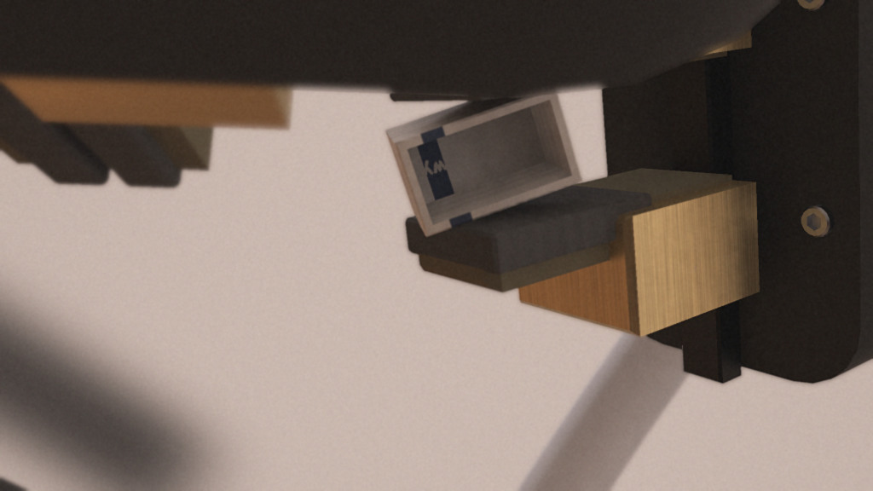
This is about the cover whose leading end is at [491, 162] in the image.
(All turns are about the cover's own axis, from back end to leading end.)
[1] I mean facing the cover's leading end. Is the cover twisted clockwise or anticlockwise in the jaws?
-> anticlockwise
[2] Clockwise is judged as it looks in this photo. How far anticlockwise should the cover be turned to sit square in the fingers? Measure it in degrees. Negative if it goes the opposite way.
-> -12
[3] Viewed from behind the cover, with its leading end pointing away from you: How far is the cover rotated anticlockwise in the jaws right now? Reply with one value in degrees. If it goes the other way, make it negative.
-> -12
